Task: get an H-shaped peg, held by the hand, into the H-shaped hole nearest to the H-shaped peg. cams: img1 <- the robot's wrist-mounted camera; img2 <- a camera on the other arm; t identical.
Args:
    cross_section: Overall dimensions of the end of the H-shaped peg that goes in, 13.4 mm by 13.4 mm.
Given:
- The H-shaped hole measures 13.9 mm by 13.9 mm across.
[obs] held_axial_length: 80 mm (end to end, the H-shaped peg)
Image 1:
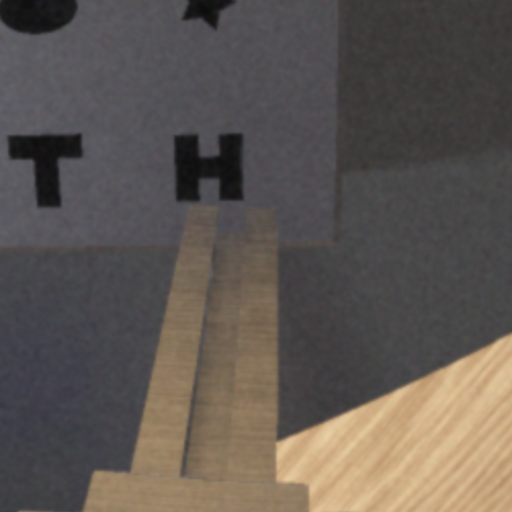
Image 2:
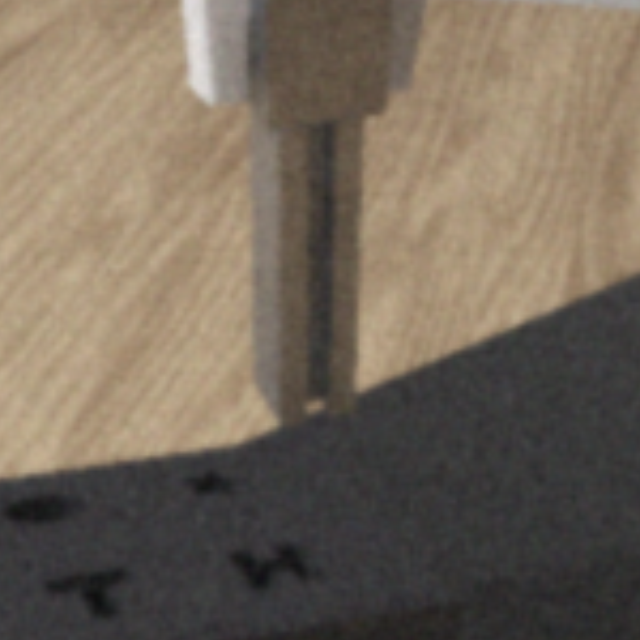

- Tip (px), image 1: [232, 244]
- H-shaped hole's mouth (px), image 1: [209, 167]
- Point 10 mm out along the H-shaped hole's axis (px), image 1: [210, 181]
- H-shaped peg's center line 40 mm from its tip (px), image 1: [213, 425]
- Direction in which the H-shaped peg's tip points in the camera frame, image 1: [0.10, -0.41, 0.90]
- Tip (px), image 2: [304, 396]
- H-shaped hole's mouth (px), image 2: [276, 565]
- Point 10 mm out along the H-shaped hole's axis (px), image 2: [277, 515]
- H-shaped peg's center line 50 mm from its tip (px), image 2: [305, 129]
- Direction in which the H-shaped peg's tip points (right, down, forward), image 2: [0.01, 0.75, 0.66]
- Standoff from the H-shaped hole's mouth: 34 mm
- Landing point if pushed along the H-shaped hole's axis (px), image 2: [296, 572]
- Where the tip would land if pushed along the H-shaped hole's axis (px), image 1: [222, 184]
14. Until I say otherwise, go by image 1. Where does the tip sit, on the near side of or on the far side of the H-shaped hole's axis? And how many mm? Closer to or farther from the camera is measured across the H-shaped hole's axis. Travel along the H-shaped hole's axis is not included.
Far side, 4 mm
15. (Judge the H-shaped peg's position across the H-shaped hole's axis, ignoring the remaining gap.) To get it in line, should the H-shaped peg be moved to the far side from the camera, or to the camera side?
To the camera side, 4 mm.
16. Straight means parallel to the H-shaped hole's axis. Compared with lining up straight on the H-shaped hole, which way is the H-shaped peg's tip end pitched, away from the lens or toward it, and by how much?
Toward the lens, 9°
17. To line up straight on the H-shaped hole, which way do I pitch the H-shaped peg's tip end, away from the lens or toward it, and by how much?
Away from the lens, 9°
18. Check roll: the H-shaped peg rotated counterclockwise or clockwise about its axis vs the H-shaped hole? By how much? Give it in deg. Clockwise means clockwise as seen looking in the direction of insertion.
Clockwise, 1°
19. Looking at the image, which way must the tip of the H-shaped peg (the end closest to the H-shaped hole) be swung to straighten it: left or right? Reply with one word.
left
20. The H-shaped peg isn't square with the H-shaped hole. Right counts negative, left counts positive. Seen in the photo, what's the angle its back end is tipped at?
7°
